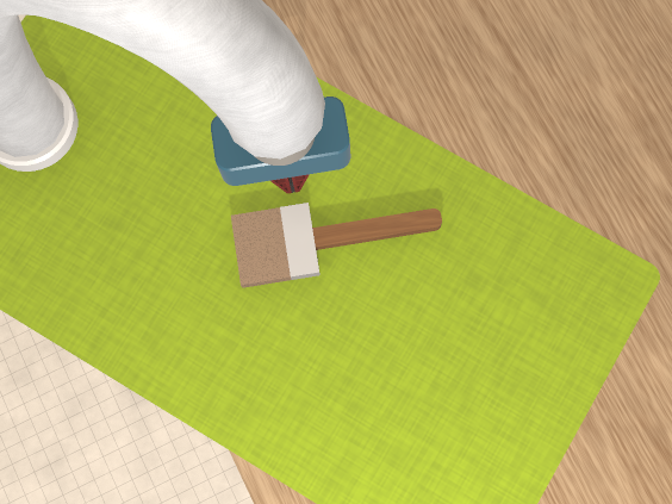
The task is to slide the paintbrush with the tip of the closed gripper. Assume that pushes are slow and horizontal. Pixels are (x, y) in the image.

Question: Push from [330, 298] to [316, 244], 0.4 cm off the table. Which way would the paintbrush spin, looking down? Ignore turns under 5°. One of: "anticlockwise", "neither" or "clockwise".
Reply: neither
